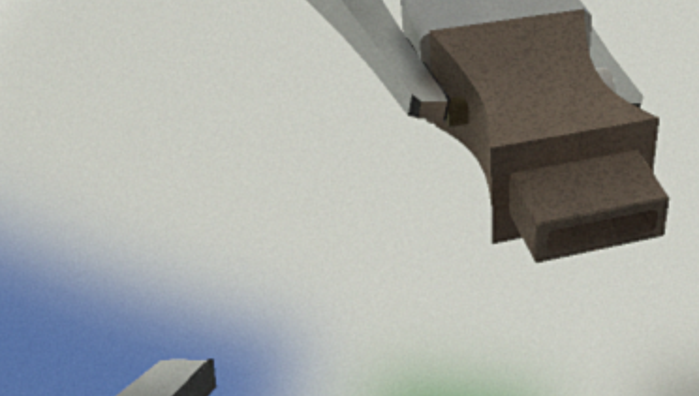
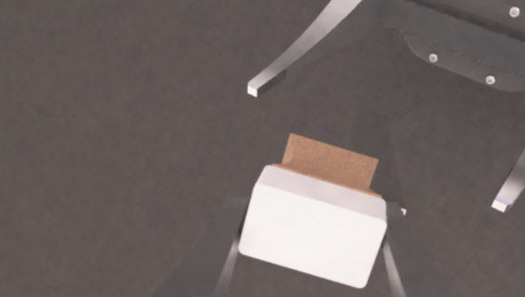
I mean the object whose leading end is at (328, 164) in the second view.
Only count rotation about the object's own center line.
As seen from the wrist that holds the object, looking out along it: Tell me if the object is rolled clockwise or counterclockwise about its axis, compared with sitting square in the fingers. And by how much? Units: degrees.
14.0 degrees clockwise
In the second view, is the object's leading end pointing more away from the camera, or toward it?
away
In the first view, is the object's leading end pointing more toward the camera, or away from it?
toward
